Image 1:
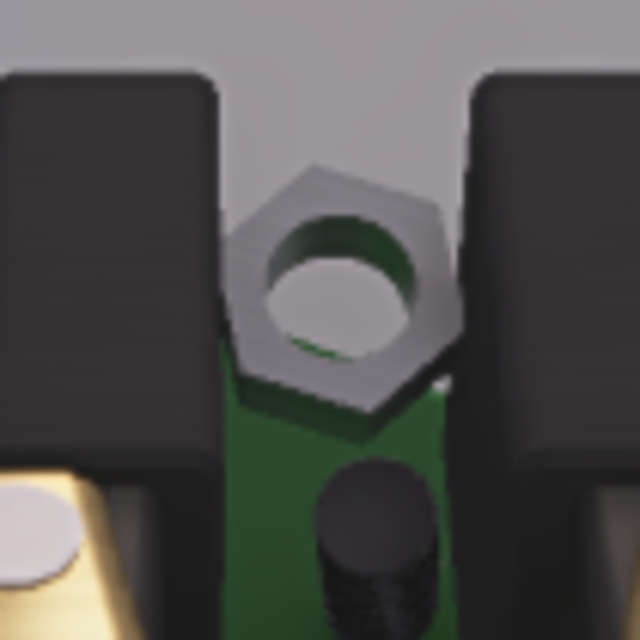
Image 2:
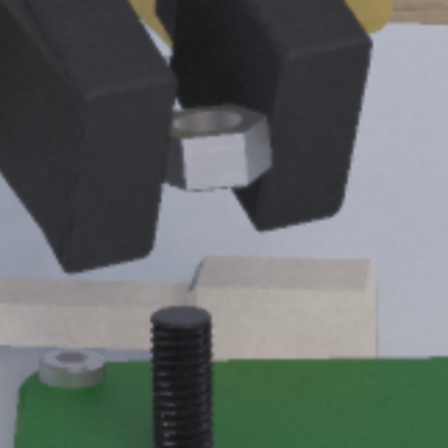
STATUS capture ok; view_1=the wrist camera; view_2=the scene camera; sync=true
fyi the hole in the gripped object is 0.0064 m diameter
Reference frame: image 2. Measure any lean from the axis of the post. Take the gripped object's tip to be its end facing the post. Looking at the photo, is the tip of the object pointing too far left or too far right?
It's pointing too far right.
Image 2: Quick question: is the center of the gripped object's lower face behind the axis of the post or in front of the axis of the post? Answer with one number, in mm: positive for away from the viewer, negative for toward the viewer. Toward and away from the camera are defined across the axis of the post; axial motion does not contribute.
-3.3
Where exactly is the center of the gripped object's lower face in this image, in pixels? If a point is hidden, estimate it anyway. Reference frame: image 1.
[334, 327]
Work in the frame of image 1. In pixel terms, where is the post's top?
[375, 515]
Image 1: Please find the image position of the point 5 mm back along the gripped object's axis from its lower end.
[340, 287]
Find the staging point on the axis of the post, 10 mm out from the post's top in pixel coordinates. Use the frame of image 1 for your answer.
[372, 451]
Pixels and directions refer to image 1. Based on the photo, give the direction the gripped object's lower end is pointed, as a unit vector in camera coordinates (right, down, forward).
[0.00, 0.33, 0.94]
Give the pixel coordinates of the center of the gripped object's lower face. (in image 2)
[212, 174]
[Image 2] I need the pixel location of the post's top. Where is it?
[181, 314]
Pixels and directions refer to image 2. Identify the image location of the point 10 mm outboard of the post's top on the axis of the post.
[180, 211]
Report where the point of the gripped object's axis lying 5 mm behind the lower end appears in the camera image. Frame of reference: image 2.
[207, 122]
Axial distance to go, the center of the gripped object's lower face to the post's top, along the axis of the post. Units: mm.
14.4 mm
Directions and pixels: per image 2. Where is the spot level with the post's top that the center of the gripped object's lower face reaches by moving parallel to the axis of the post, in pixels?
[213, 326]
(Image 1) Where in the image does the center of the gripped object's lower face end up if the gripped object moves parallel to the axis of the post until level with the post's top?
[342, 429]
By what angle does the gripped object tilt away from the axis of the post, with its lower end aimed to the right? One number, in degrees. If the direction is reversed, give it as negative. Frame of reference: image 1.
-4
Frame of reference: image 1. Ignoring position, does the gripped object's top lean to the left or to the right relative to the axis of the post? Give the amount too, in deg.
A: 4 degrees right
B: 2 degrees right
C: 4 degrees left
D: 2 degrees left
A
